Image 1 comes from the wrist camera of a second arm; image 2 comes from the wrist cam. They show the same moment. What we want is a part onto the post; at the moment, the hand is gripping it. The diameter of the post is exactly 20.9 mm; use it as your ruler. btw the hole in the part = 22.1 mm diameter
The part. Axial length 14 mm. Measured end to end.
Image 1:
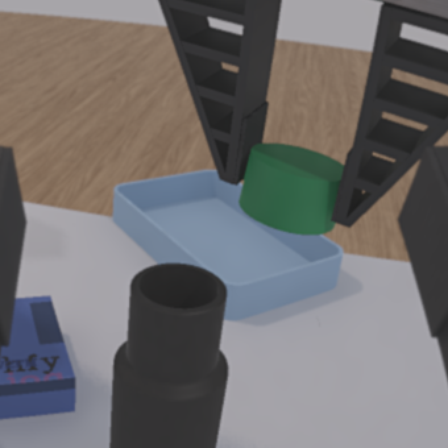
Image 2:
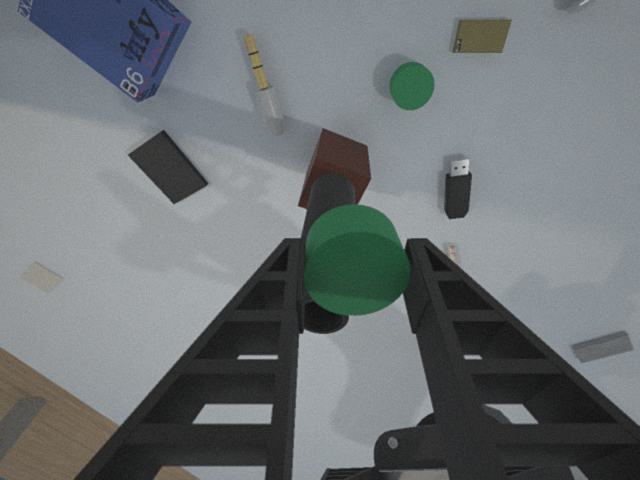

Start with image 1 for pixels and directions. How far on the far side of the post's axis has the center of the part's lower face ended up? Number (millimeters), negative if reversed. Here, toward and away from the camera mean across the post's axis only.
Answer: 32.1
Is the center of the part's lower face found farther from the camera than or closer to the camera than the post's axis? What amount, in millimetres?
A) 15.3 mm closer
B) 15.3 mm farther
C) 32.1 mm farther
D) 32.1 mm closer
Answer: C
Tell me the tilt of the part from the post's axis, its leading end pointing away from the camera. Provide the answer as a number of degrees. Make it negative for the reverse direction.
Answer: -3
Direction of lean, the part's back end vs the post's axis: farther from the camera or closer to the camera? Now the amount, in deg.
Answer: farther, 3 degrees
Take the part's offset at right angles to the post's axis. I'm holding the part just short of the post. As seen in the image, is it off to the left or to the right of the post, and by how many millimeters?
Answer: To the right, 22.4 mm
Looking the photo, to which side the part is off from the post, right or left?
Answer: Right
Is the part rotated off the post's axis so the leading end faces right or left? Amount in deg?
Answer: left, 6 degrees
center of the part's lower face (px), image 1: (286, 213)
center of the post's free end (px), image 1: (179, 286)
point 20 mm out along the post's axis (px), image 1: (187, 201)
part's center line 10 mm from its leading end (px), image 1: (296, 176)
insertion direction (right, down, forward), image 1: [-0.06, 0.93, 0.35]
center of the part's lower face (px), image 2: (351, 245)
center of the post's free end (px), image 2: (320, 317)
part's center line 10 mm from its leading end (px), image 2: (355, 267)
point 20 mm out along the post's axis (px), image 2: (315, 367)
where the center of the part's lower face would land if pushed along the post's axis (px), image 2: (351, 233)
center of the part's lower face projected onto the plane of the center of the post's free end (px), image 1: (283, 232)
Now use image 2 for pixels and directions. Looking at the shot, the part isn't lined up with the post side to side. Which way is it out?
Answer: Right
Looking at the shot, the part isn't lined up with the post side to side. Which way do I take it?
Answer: Left
